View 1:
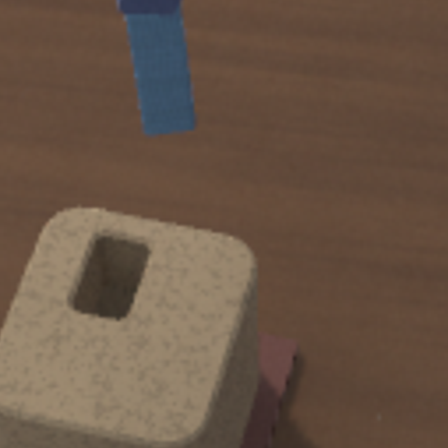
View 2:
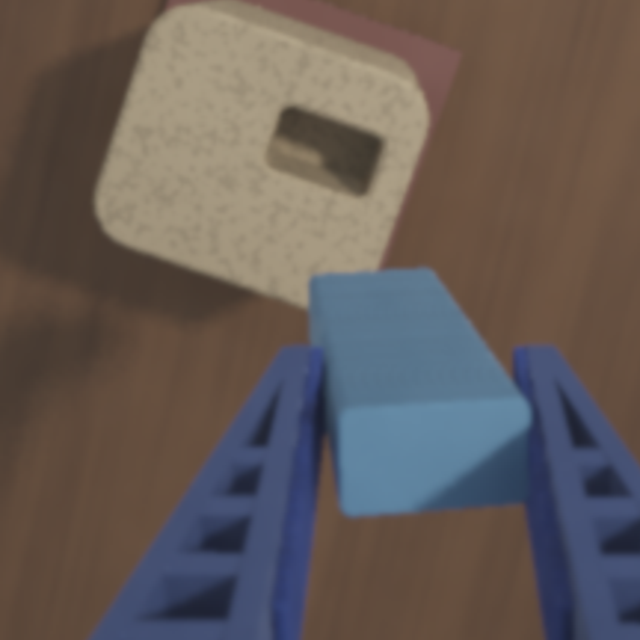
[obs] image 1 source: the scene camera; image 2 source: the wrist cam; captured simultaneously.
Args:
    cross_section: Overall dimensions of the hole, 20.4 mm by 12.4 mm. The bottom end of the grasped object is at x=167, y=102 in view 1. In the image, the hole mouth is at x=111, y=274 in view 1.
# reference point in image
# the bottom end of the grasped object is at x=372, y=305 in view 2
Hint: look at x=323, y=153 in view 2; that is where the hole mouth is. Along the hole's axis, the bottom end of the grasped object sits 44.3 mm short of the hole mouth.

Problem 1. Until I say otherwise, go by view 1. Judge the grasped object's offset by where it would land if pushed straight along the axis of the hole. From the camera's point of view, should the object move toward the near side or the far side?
Toward the near side.
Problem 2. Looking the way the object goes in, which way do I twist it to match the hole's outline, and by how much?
Clockwise, 21°
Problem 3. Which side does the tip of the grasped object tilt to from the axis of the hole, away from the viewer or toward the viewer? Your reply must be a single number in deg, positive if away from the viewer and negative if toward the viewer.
-7
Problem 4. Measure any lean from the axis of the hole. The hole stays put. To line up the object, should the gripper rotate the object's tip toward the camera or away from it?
Rotate the tip 7° away from the camera.
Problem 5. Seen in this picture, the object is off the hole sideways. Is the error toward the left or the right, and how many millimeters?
Toward the right, 14.6 mm
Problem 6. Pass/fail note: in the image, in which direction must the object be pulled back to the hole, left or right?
Left
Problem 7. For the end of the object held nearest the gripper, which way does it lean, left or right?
left
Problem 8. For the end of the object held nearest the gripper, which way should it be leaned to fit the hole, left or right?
right
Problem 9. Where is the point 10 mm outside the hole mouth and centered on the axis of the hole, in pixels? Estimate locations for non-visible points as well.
x=108, y=246
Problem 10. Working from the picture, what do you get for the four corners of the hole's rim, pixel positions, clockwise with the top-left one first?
x=97, y=231, x=153, y=242, x=125, y=319, x=68, y=307
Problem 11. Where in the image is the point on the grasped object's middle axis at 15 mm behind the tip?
x=159, y=45
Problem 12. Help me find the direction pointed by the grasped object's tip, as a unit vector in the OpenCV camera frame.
[0.04, 0.67, 0.74]
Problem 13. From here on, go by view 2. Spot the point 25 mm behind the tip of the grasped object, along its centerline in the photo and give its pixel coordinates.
x=395, y=361
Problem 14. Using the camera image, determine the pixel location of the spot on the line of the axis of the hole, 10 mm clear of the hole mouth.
x=320, y=163
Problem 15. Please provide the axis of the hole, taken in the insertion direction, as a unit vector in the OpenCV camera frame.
[0.01, -0.11, 0.99]
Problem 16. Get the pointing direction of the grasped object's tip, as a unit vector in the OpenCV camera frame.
[-0.10, -0.05, 0.99]
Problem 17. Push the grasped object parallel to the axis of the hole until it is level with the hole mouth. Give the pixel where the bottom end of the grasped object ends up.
x=372, y=229
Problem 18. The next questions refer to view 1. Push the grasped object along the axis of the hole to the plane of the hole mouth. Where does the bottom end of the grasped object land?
x=176, y=235
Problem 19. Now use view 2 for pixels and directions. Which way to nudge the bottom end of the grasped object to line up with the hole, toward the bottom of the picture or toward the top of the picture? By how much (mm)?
up, 14.4 mm
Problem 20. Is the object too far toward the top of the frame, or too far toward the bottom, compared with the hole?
Too far toward the bottom
